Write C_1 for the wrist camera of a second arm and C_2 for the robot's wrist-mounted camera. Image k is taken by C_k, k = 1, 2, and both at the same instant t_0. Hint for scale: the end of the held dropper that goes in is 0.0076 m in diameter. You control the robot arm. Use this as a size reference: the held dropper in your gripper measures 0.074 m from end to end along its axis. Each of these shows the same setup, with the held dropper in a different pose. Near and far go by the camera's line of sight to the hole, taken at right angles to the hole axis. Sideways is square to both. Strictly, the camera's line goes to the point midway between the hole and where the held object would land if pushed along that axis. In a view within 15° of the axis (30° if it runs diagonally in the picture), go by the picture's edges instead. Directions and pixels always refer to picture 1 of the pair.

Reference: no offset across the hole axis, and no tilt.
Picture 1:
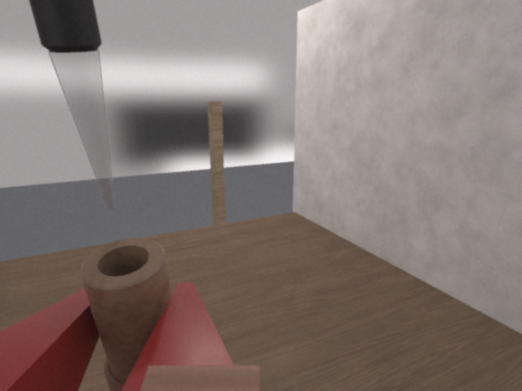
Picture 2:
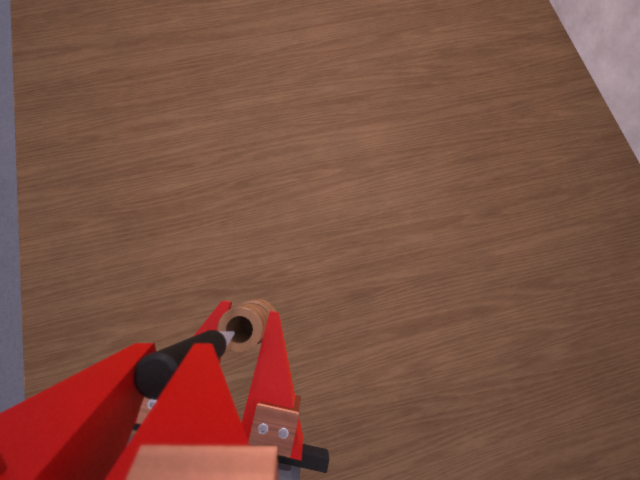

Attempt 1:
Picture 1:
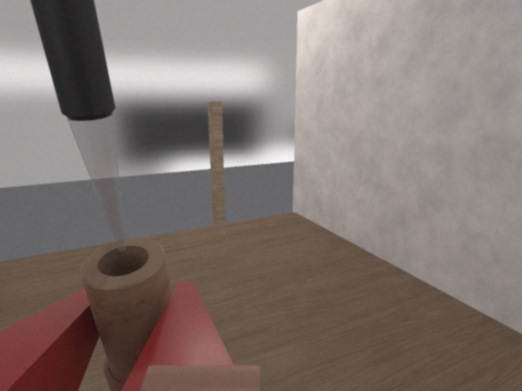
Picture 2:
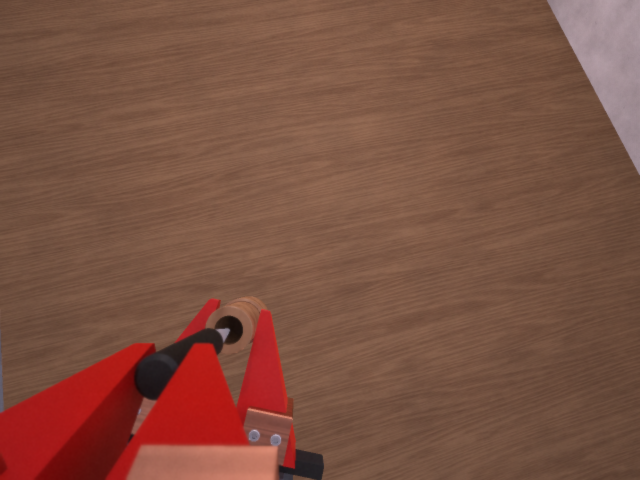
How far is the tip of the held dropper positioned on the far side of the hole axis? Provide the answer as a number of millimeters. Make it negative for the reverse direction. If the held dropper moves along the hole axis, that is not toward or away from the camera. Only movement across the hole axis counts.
0

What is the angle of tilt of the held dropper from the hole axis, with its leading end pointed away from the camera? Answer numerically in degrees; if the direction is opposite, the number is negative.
0

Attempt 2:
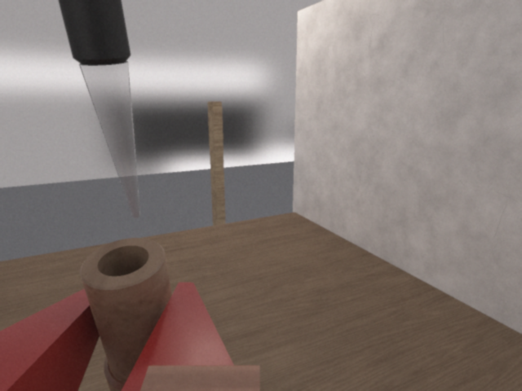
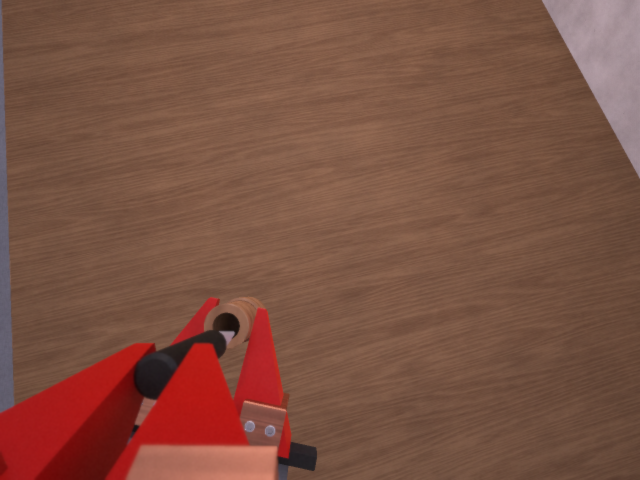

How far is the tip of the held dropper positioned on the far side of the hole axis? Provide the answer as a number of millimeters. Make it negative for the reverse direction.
-3
